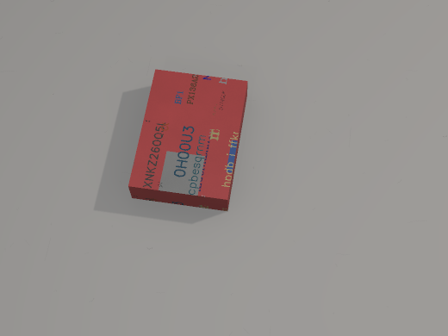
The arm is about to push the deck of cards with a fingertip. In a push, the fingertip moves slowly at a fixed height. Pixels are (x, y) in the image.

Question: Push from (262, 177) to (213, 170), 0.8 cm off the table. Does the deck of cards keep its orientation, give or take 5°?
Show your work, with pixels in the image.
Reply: In the image, it goes mostly left.
The center of mass is at (190, 138).
The push's line passes below the center of mass.
Pushing left, below the center of mass, turns it clockwise.
Answer: No.
